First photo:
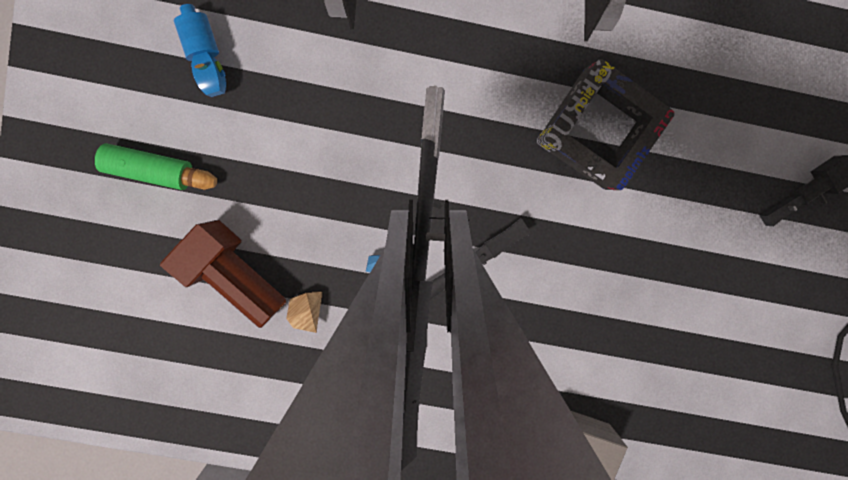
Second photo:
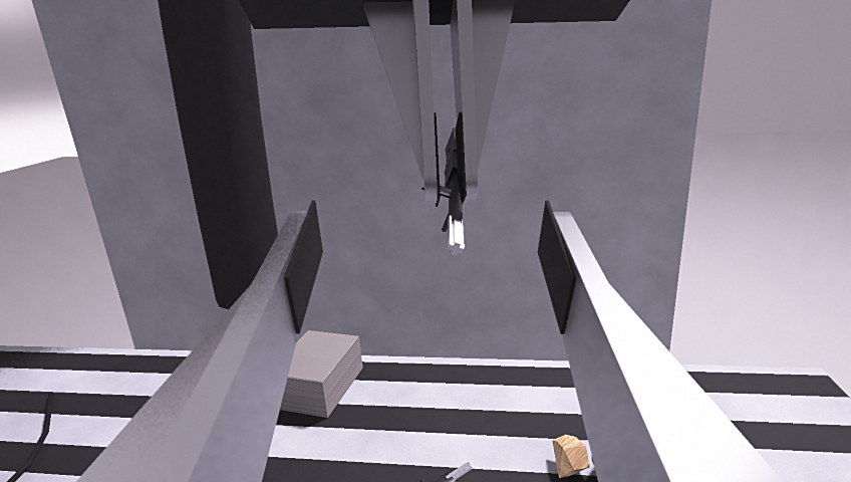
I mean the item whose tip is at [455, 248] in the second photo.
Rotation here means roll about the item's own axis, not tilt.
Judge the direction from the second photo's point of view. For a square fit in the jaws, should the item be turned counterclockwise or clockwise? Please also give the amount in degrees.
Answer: 20° counterclockwise
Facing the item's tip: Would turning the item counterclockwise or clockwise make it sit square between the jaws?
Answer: counterclockwise
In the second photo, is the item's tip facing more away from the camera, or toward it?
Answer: toward
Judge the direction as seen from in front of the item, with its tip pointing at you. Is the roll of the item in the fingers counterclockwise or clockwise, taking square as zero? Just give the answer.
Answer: clockwise
